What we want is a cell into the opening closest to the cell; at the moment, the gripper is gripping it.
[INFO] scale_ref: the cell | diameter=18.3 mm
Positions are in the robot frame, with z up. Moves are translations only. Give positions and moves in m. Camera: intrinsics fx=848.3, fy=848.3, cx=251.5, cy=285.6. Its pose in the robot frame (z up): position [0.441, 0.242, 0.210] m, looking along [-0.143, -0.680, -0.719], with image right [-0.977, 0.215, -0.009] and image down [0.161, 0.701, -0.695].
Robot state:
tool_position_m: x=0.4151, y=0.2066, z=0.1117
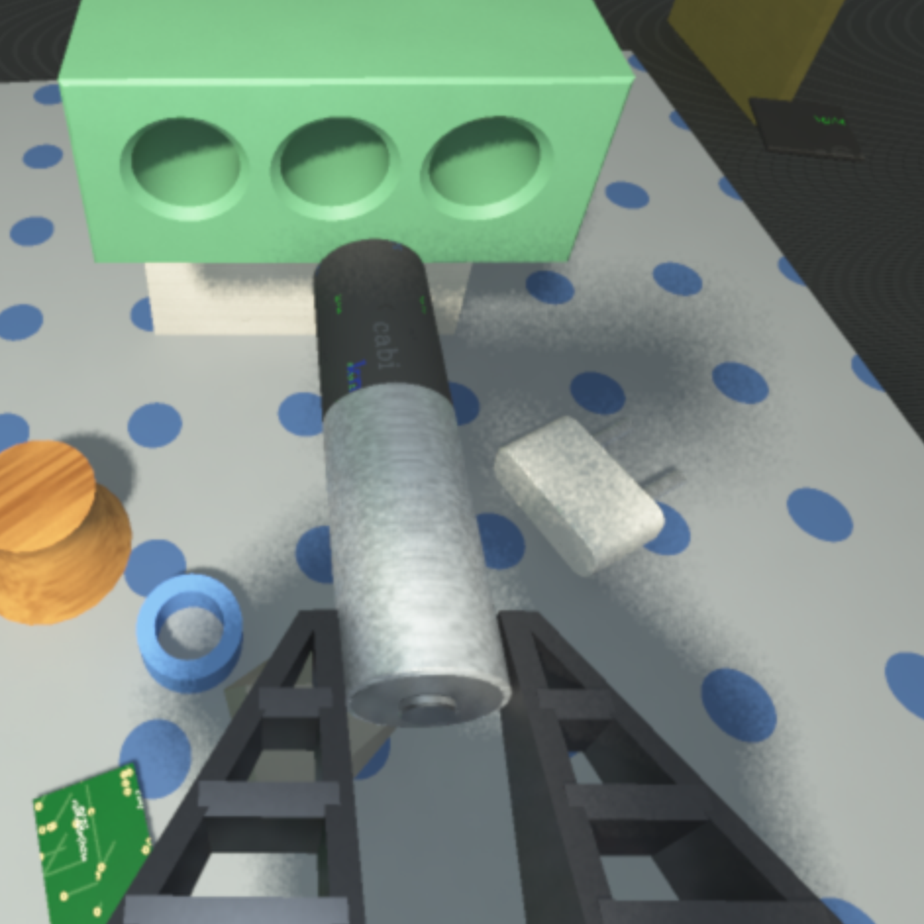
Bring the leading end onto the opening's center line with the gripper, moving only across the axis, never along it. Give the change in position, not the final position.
x=0.0039, y=-0.0009, z=0.0023
